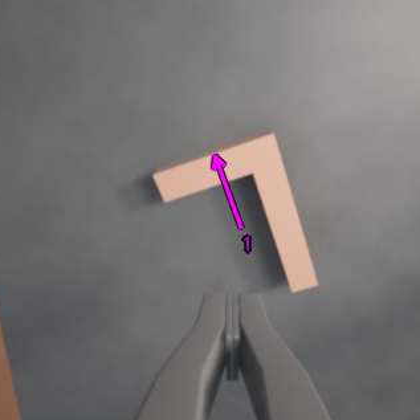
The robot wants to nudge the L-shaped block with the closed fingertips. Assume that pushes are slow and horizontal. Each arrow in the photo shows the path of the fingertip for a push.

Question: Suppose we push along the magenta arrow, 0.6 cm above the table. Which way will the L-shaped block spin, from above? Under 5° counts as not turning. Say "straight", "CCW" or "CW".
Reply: CW
